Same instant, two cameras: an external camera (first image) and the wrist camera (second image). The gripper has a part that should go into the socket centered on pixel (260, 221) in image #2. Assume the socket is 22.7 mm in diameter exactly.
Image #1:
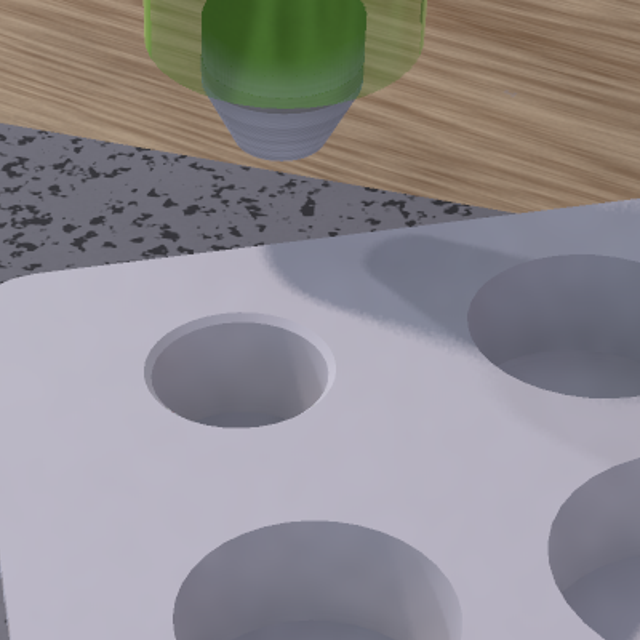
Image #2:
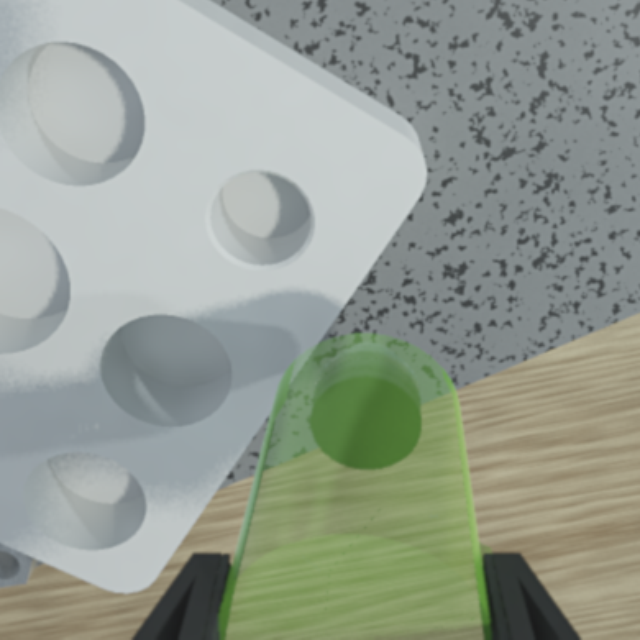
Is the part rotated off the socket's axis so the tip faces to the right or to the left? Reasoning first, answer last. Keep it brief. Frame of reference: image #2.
Tip at (369, 367)
50 mm back along its center line: (358, 557)
If it were straight, that would be at (374, 558)
The difference has a component of 16.0 px to the left
At about 6.45 px/mm, that's 16.0 / 6.45 = 2.5 mm
Its back end leans asin(2.5 / 50) = 3° that way, so its tip points to the right
Answer: Right
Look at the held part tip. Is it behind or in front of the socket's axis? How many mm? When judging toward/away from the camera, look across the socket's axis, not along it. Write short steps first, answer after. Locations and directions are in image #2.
Image #2: tip at (369, 367), socket at (260, 221)
Image #1: tip at (280, 135), socket at (239, 368)
Let g be the gap along the axis, d the offset away from image #2's camera, and s the offset to the right in image #2
s ≈ 27.8 mm
In image #2 it looks 23.4 mm out along the axis: 0.41 g + 0.89 d - 0.19 s = 23.4
In image #1 it looks 32.2 mm out along the axis: 0.8 g + 0.34 d + 0.5 s = 32.2
Solving: g = 11.4 mm, d = 27.0 mm
Answer: 27.0 mm behind
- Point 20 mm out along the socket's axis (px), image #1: (236, 237)
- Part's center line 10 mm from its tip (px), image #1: (282, 73)
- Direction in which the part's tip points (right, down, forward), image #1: [0.04, 0.76, 0.65]
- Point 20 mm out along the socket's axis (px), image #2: (247, 261)
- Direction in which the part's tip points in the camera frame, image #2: [0.05, -0.31, 0.95]
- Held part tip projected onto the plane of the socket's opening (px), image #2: (368, 338)
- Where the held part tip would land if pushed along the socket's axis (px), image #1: (280, 205)
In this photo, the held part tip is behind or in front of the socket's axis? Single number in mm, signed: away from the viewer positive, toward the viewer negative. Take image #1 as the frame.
38.2
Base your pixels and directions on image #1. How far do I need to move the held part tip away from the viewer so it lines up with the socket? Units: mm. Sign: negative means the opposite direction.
-38.2
